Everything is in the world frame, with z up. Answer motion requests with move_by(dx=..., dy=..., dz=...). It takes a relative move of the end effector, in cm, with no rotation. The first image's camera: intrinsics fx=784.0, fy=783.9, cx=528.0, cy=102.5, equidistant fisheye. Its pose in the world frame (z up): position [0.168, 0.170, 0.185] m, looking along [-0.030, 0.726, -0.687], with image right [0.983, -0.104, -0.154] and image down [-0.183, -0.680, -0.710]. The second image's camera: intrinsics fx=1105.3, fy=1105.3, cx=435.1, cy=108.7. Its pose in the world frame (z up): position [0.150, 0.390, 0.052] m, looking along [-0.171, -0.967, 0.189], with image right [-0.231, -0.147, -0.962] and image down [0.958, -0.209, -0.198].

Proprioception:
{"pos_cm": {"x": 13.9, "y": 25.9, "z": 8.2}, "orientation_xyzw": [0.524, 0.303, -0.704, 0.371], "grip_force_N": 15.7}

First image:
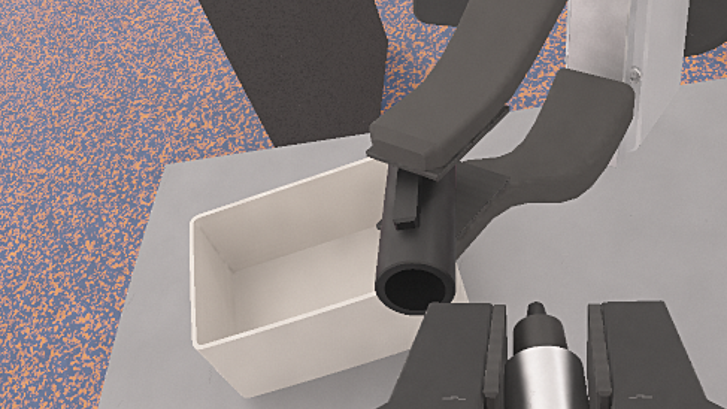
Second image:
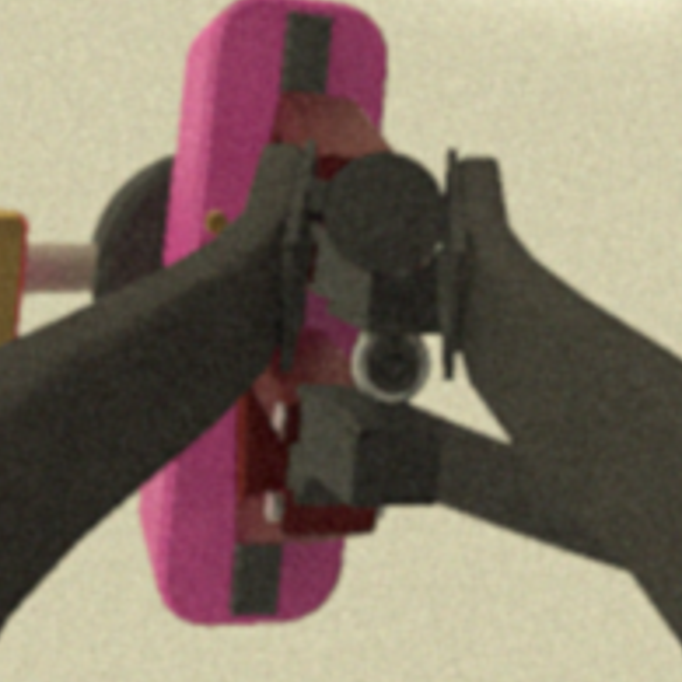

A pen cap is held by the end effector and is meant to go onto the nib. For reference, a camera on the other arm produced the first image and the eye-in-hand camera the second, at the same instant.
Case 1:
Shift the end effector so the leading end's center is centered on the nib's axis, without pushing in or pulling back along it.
move_by(dx=1.8, dy=-0.1, dz=-0.5)

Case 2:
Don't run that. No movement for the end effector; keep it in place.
move_by(dx=0.0, dy=0.0, dz=0.0)
